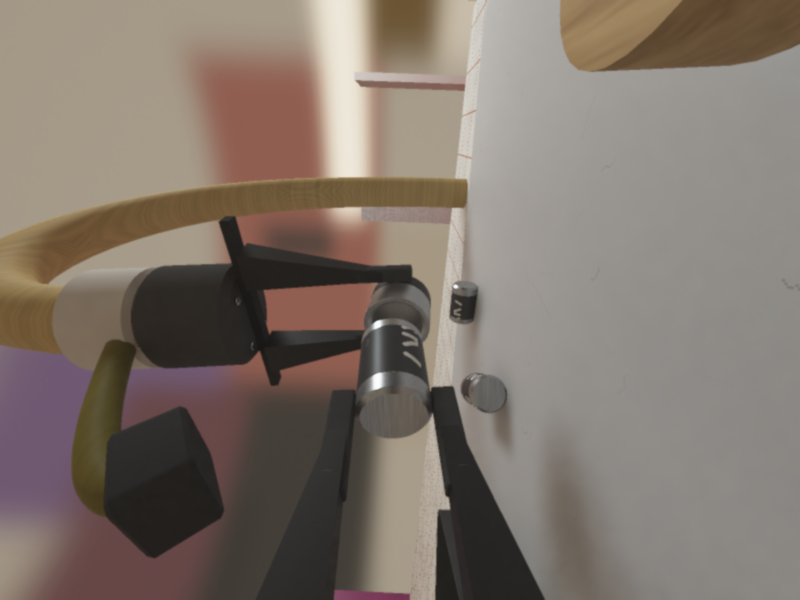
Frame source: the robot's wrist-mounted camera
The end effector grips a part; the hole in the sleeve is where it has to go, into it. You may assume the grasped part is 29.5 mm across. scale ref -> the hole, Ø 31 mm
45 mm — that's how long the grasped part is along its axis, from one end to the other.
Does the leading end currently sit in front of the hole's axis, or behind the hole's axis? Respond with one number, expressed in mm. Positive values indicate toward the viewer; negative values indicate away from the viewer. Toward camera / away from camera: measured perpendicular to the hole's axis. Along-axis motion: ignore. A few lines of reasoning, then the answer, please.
Leading end at (392, 340), hole at (396, 326)
Gap along the axis ≈ 30.3 mm
Pushed straight in, it lands at (398, 307)
Its miss has a component of 19.2 px toward the viewer
Scale that way ≈ 1.39 px/mm
Offset = 19.2 / 1.39 = 13.8 mm
Final answer: 13.8
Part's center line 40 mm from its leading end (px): (393, 406)
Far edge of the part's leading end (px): (388, 359)
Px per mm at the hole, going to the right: 1.7
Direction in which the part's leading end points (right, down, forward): [-0.04, -0.53, 0.85]
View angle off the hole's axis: 37°
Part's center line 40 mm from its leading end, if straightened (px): (379, 406)
